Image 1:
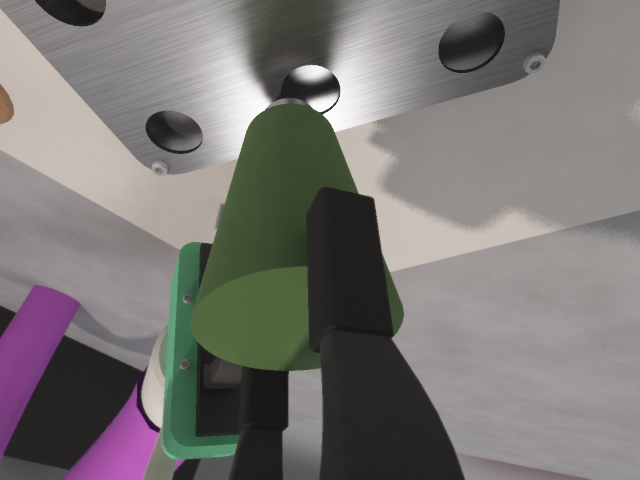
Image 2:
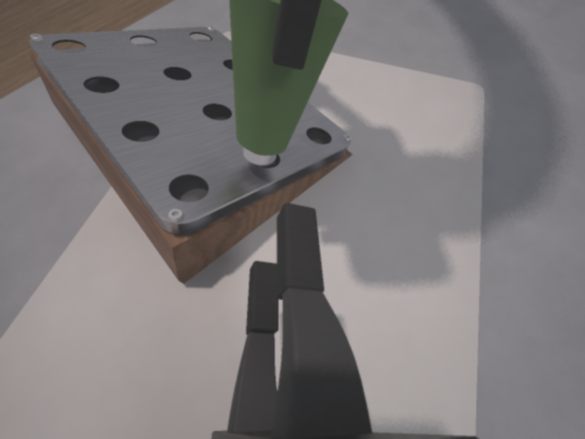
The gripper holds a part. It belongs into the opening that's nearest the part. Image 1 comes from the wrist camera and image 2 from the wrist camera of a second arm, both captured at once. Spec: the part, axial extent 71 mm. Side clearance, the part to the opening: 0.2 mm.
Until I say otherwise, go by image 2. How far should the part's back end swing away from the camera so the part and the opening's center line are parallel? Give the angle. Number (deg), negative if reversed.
-4
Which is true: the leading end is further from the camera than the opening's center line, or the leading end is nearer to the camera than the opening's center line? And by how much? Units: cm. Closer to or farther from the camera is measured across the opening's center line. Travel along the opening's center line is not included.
0.80 cm nearer
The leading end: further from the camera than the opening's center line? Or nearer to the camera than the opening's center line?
Nearer
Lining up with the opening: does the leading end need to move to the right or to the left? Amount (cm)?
0.34 cm right
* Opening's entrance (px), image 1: (310, 92)
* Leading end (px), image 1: (289, 122)
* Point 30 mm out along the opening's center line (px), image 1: (313, 160)
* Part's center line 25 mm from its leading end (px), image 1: (292, 177)
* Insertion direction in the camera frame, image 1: [-0.04, -0.81, 0.59]
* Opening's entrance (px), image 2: (264, 157)
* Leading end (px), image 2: (259, 154)
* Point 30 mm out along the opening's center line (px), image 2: (274, 111)
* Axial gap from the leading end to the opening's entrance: 0.74 cm
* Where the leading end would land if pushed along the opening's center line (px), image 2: (257, 165)
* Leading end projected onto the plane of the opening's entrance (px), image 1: (289, 107)
